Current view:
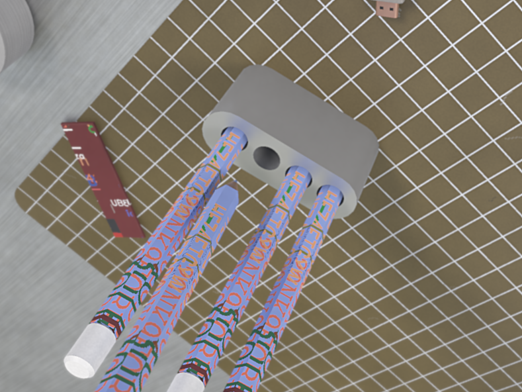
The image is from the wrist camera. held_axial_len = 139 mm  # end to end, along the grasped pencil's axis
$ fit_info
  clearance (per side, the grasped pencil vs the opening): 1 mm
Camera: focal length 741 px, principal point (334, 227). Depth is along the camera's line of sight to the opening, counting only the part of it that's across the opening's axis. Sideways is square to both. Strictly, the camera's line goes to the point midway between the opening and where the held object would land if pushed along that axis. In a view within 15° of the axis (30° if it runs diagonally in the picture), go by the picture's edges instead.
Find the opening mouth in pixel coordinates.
(266, 158)
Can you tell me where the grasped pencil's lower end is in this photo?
(235, 180)
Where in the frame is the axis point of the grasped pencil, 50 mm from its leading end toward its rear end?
(197, 250)
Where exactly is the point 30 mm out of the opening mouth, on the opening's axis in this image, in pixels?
(237, 206)
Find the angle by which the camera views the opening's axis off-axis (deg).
41.2°
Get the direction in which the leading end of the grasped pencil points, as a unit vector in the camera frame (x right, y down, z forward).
[0.12, -0.47, 0.87]
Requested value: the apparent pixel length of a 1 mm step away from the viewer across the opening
2.0
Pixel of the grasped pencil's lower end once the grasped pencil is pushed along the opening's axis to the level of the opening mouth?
(255, 149)
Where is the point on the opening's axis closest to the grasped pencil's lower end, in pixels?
(247, 190)
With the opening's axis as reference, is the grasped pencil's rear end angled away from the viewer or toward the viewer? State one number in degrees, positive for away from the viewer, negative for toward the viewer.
-15.3
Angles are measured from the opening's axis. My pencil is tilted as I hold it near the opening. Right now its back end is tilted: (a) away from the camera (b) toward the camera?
b
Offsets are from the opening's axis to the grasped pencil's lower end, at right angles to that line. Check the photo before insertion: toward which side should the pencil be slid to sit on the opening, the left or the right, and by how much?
The right, 5.3 mm
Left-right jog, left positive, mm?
-5.3 mm
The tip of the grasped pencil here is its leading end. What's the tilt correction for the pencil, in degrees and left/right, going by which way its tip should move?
1.7° right
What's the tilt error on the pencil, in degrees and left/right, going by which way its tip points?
1.7° left
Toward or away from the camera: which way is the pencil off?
Toward the camera
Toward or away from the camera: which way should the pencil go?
Away from the camera
